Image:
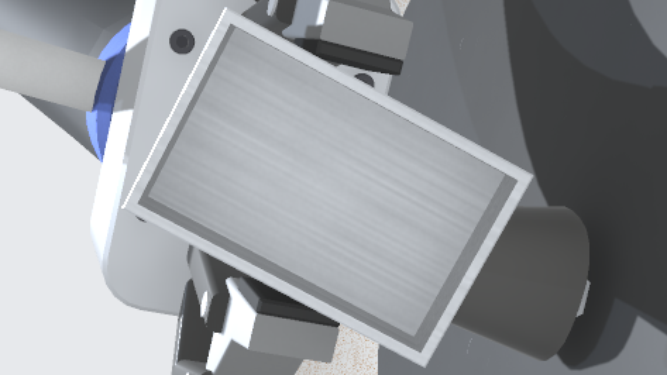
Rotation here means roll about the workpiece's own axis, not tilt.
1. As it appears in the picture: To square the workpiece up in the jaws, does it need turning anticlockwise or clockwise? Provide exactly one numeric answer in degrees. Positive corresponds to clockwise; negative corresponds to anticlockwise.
-15
